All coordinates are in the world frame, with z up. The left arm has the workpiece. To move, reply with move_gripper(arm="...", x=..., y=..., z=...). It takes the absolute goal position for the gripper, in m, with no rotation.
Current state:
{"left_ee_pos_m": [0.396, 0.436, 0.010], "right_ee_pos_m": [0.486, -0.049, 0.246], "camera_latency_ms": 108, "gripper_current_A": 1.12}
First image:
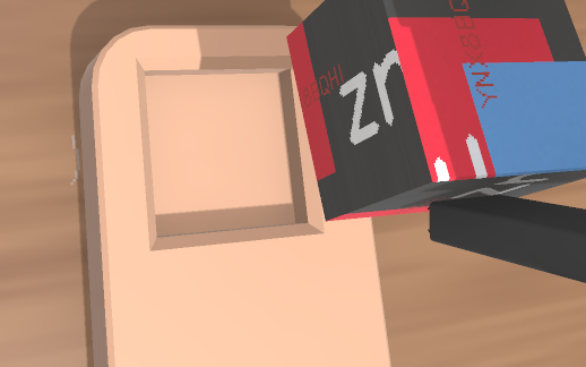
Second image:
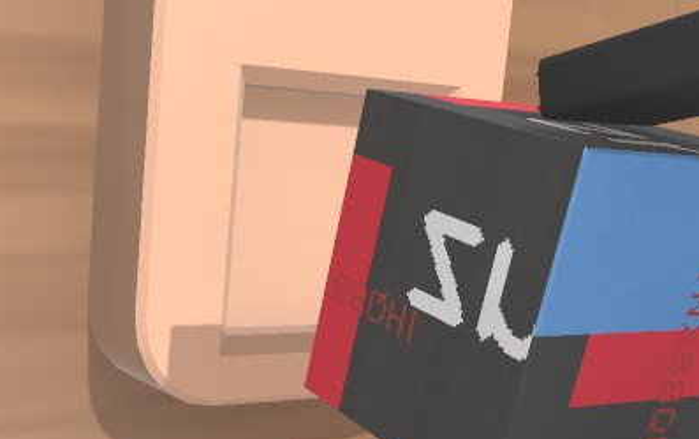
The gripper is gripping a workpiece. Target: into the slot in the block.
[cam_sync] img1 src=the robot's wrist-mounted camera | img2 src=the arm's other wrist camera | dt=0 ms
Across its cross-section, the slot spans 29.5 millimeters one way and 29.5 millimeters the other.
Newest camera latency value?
108 ms
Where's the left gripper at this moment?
[0.396, 0.436, 0.010]
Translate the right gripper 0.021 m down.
move_gripper(arm="right", x=0.486, y=-0.049, z=0.225)
